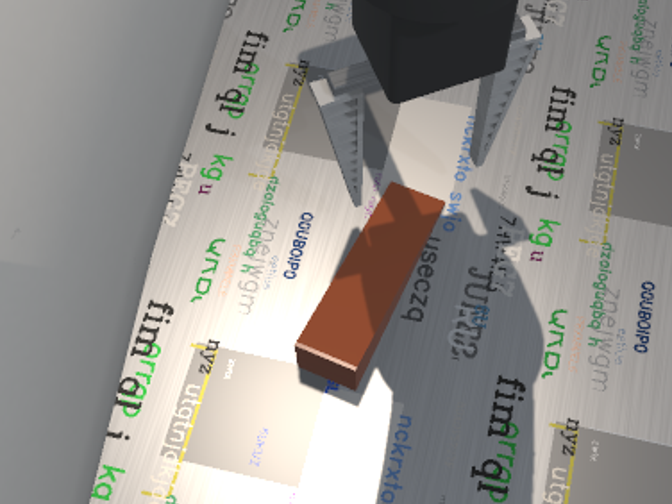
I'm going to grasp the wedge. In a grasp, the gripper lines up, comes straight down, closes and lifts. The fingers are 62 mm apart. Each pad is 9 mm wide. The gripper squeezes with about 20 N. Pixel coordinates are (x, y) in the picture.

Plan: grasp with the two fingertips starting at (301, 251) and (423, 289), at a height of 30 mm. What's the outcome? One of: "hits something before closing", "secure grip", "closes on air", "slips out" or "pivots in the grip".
closes on air
